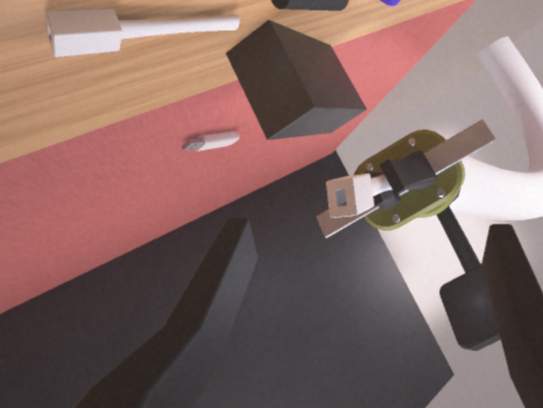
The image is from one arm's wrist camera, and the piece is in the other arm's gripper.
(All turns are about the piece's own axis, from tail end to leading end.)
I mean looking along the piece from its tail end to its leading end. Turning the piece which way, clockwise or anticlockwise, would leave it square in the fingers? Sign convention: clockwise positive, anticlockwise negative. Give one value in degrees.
21
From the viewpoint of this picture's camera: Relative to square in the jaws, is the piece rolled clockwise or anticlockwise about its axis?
clockwise
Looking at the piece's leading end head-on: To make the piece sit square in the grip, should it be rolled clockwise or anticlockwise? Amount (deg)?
anticlockwise, 21°
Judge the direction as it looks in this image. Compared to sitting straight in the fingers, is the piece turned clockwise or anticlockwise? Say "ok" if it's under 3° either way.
clockwise
